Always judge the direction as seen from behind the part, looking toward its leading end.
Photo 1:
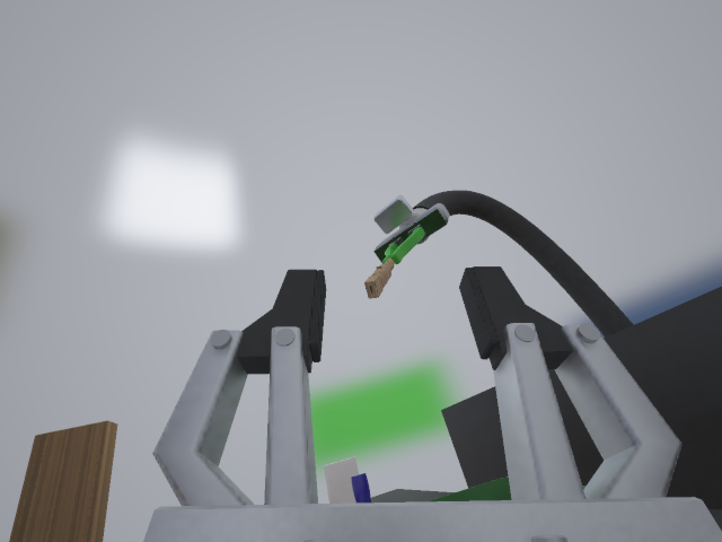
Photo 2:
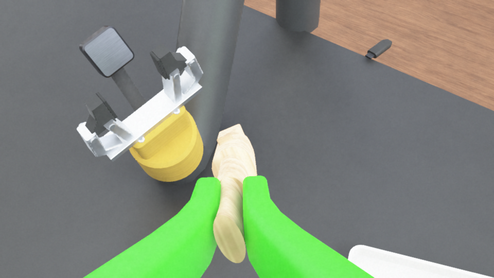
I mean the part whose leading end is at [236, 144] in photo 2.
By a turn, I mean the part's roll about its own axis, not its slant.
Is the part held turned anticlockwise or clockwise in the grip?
Anticlockwise
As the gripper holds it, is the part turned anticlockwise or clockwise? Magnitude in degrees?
21° anticlockwise
